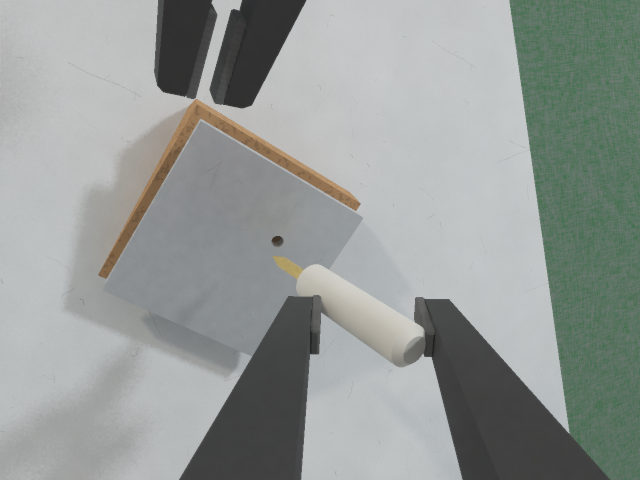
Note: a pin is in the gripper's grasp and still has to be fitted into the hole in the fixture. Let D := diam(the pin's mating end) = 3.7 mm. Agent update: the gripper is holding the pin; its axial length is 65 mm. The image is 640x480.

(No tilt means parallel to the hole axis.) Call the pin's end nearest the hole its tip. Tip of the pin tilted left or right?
Left
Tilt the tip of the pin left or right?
Right
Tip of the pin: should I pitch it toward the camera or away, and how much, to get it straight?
Away, 10°
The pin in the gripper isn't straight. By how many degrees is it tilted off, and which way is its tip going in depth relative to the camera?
10°, tip toward the camera
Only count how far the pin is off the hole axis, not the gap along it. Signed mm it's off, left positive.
3 mm
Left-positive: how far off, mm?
3 mm
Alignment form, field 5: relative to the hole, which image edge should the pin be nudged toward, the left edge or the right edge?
Right edge
